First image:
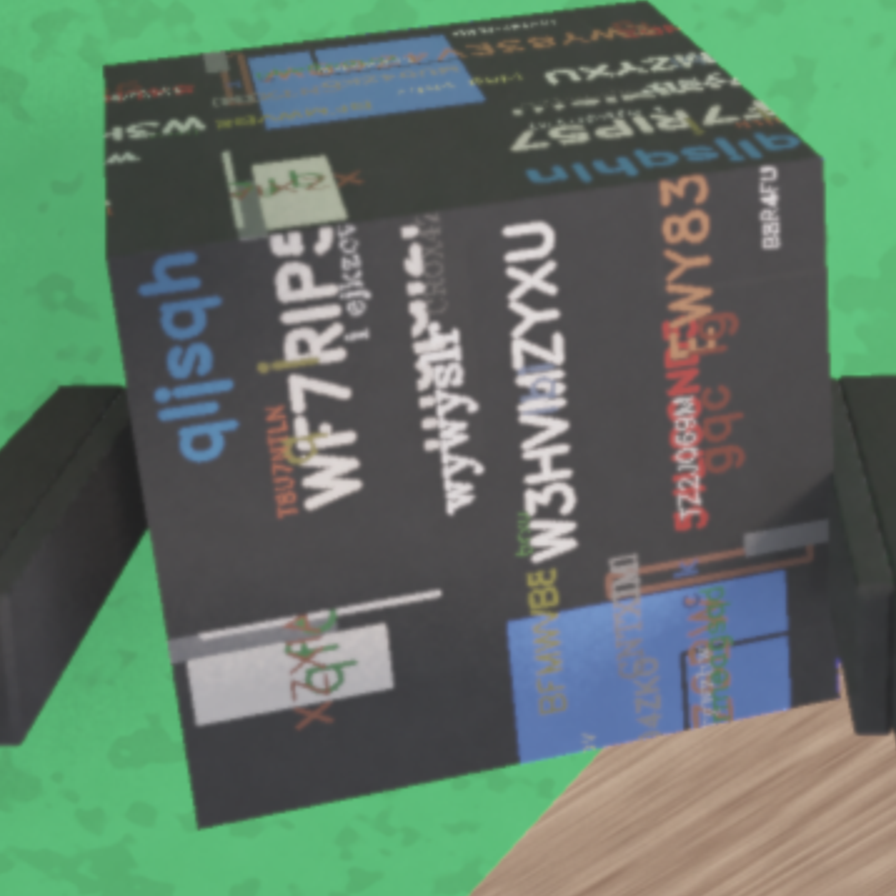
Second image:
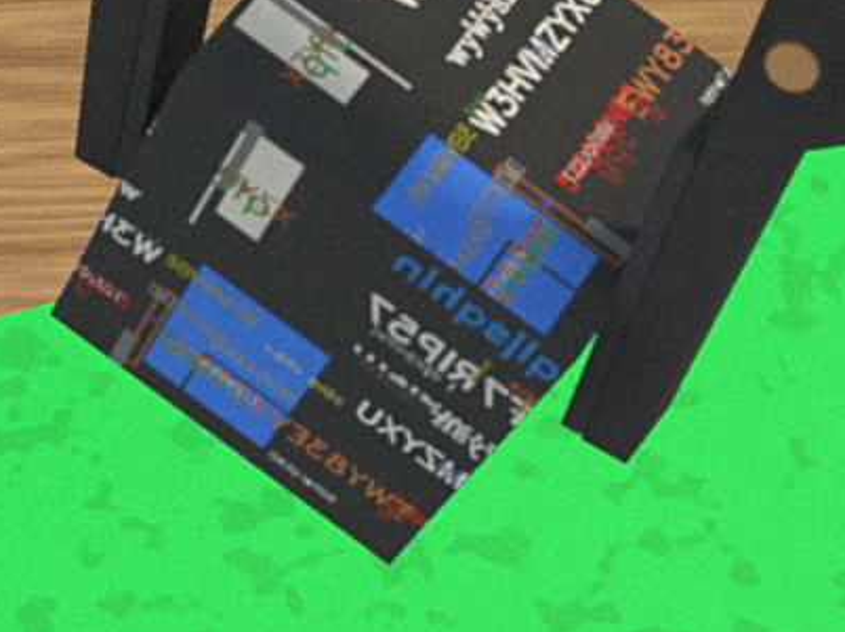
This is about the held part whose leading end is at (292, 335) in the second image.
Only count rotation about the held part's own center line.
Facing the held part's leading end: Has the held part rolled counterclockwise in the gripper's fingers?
no
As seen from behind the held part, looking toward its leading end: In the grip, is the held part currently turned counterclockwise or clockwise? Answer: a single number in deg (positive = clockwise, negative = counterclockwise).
-14
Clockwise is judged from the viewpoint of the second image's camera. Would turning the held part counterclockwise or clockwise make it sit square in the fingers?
counterclockwise
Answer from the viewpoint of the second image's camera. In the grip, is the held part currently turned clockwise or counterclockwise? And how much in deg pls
14° clockwise
